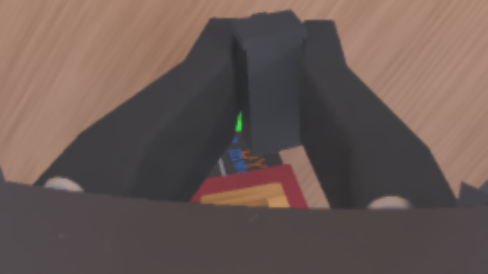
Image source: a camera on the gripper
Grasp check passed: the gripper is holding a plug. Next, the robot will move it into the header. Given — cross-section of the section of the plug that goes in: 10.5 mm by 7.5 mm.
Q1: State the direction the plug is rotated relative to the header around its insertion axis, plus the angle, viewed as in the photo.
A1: counterclockwise, 5.2°
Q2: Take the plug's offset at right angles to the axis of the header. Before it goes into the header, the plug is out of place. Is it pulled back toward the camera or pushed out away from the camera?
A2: Pulled back
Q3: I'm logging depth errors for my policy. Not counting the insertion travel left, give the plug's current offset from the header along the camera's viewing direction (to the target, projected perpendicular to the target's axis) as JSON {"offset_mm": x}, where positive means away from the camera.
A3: {"offset_mm": -3}
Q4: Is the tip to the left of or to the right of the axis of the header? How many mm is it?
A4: 6 mm right
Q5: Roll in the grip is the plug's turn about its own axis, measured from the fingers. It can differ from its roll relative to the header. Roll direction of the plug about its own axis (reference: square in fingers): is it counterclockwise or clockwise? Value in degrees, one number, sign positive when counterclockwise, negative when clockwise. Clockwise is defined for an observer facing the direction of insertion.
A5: 23.8
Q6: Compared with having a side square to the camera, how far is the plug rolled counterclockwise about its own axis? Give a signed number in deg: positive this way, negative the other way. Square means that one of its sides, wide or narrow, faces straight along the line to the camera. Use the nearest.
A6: 18.0
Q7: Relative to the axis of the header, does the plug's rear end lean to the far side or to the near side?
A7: Far side
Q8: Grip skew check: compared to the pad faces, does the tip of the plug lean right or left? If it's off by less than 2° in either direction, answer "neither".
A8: neither
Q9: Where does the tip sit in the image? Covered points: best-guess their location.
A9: [271, 141]
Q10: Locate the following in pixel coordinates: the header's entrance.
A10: [247, 214]
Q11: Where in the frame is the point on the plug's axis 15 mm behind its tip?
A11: [269, 81]
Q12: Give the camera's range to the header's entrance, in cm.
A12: 14.8 cm
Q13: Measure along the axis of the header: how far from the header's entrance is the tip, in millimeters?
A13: 26 mm
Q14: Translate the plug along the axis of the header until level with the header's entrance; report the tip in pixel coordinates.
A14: [275, 223]
